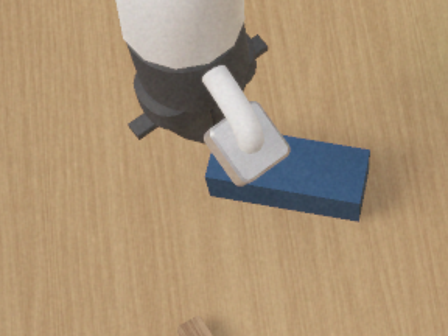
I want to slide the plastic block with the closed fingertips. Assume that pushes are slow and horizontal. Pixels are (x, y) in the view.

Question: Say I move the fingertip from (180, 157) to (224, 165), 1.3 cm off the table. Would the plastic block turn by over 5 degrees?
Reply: No.
